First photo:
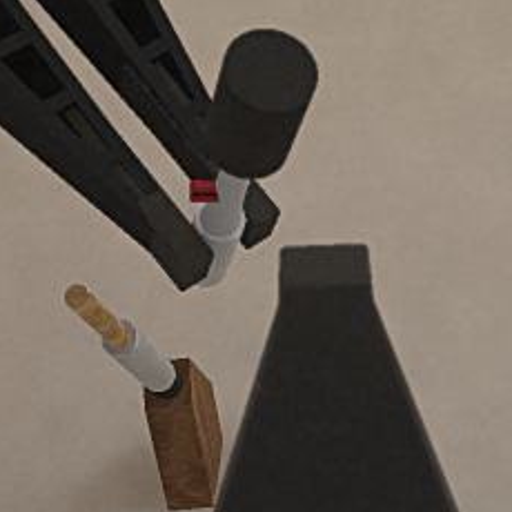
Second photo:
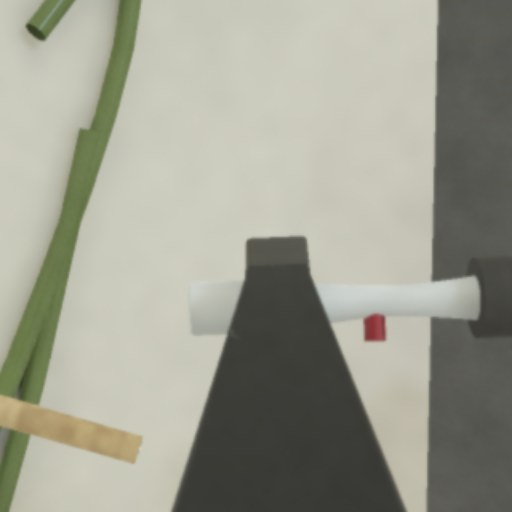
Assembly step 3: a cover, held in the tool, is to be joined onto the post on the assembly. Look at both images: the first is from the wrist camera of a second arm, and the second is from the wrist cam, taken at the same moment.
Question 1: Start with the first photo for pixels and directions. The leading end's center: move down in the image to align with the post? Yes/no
Yes
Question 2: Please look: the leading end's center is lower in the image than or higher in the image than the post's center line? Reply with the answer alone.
Higher
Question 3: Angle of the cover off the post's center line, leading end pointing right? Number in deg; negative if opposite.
-19
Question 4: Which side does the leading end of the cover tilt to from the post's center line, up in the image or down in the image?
Down
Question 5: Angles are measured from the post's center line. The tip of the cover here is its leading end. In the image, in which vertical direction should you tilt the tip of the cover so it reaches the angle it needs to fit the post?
Up
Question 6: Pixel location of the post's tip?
(76, 296)
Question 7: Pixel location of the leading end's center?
(204, 265)
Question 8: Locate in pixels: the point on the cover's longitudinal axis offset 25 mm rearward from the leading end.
(223, 210)
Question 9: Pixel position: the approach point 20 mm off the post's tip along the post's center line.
(45, 266)
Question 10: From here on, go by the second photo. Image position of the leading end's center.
(191, 309)
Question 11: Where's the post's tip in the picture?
(138, 450)
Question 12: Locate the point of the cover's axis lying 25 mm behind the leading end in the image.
(332, 303)
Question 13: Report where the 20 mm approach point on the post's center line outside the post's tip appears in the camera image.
(245, 481)
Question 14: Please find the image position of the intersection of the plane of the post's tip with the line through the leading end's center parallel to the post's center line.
(182, 306)
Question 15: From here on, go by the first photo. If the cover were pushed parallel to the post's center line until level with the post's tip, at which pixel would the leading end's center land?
(205, 268)
